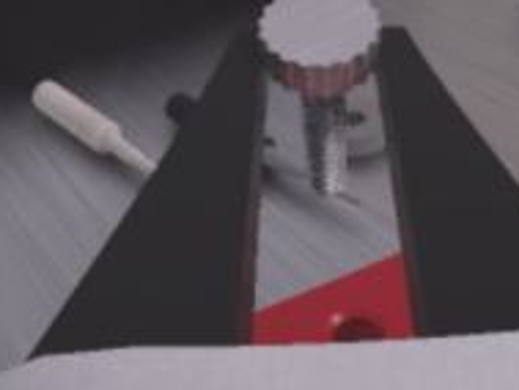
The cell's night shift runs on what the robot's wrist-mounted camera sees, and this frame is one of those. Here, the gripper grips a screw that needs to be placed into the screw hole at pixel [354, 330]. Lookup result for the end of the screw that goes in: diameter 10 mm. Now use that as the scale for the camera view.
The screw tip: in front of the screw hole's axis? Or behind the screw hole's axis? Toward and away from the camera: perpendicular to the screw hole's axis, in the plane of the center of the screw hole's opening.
Behind
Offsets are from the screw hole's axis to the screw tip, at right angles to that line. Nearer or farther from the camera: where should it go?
nearer
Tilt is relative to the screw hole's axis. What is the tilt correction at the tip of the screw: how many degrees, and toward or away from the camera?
18° toward the camera
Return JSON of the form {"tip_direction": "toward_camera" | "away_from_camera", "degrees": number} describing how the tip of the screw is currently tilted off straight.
{"tip_direction": "away_from_camera", "degrees": 18}
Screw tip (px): (326, 180)
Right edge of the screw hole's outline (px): (378, 330)
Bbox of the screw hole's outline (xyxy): [331, 314, 378, 347]
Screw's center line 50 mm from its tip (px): (319, 25)
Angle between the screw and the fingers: 72 deg
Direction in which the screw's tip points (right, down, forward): [0.02, 0.72, 0.69]
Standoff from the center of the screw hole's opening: 29.6 mm
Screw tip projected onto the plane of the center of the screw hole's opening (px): (328, 275)
